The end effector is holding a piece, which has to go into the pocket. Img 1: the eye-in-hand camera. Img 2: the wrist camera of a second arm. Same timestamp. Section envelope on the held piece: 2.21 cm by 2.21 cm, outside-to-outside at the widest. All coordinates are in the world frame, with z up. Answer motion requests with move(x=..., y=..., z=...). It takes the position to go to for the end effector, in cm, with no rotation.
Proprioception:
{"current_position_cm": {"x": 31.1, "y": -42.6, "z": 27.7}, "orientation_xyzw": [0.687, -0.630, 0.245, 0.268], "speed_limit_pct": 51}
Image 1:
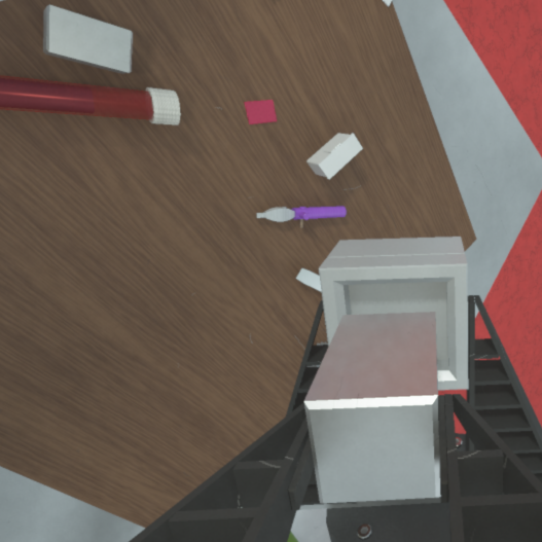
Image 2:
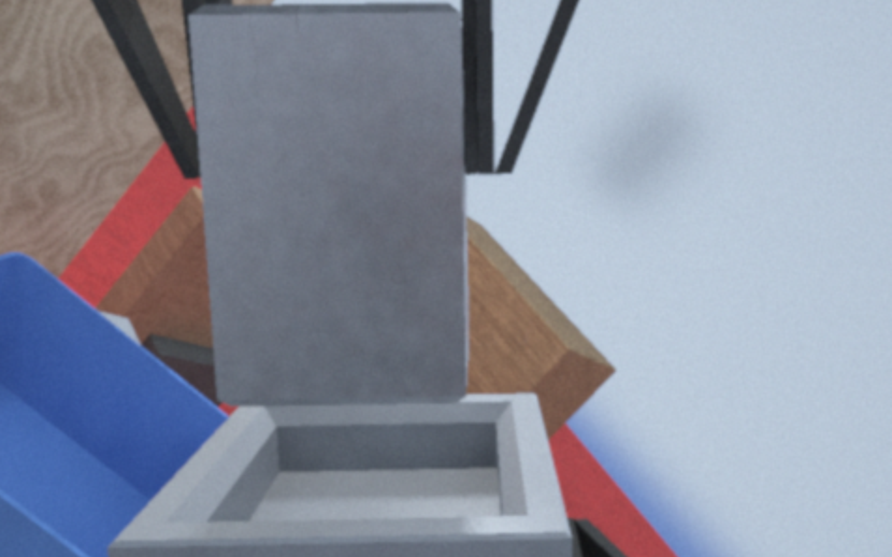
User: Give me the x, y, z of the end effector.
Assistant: {"x": 31.1, "y": -42.6, "z": 27.7}
